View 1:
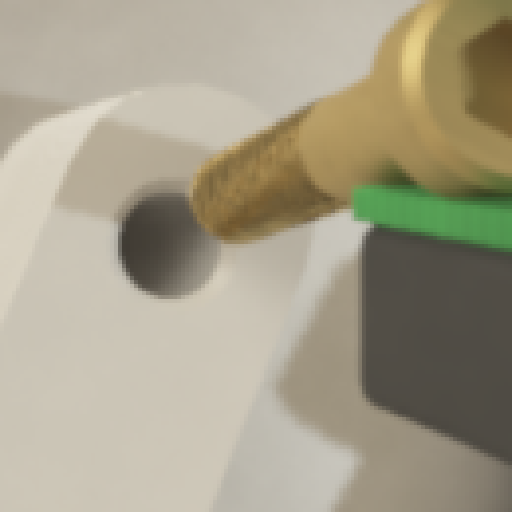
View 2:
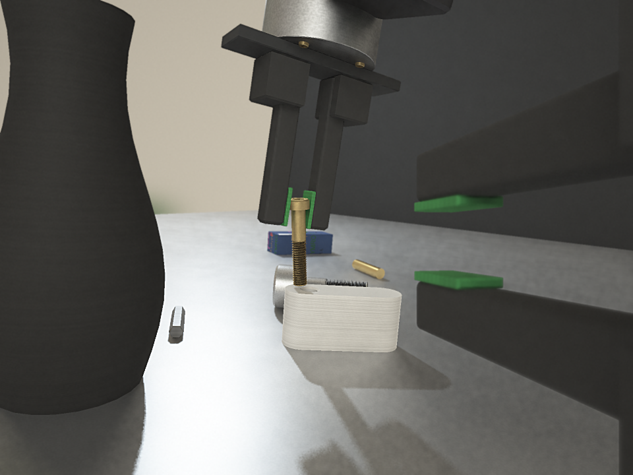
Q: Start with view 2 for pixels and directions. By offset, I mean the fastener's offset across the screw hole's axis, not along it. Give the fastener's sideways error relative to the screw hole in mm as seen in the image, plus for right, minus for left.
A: -5.7 mm
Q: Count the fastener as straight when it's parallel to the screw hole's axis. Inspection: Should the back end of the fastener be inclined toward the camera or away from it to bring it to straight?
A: The back end should be inclined 4° away from the camera.
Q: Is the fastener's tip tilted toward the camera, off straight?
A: No.
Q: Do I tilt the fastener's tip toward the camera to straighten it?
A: Yes.
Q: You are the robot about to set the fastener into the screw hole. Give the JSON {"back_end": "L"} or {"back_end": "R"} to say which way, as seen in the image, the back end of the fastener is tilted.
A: {"back_end": "L"}
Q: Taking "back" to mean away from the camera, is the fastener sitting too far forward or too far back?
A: too far back
